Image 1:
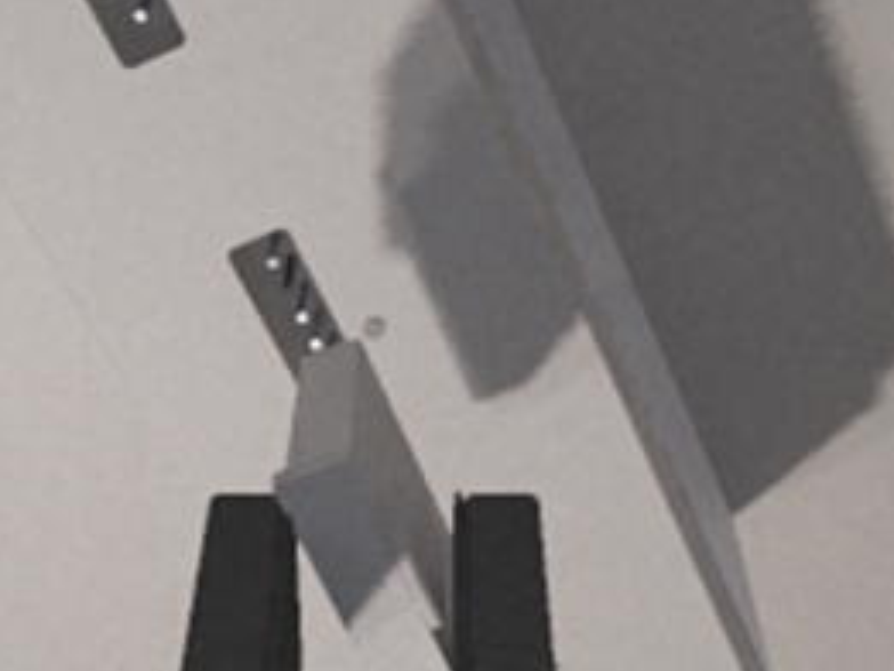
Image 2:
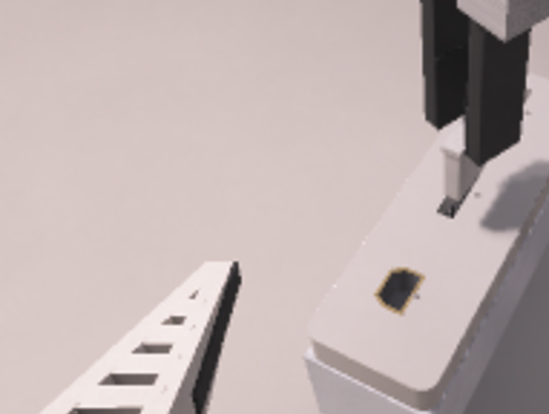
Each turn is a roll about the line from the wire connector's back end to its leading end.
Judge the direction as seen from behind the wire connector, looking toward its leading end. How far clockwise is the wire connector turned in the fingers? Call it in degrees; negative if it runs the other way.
-22
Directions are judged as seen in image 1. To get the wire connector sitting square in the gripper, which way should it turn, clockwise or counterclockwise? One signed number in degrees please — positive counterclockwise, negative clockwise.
-22
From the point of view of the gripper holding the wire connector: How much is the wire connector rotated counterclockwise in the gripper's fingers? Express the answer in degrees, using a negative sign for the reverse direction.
22
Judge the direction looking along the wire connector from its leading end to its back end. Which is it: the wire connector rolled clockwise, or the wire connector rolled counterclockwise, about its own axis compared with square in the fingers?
Clockwise
